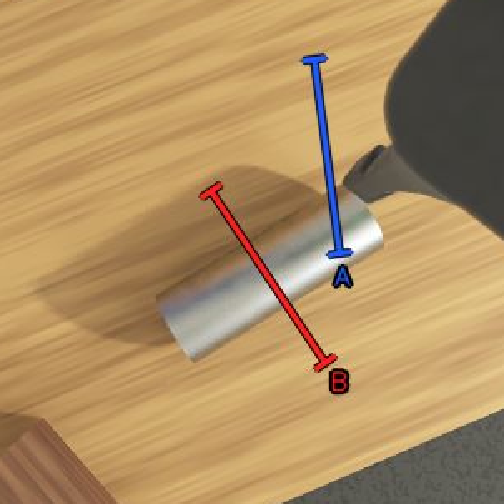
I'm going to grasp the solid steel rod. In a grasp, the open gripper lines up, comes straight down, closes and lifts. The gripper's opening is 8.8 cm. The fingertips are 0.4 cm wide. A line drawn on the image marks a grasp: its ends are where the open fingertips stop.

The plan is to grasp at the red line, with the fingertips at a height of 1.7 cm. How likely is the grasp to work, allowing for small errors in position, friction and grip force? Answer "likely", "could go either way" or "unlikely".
likely
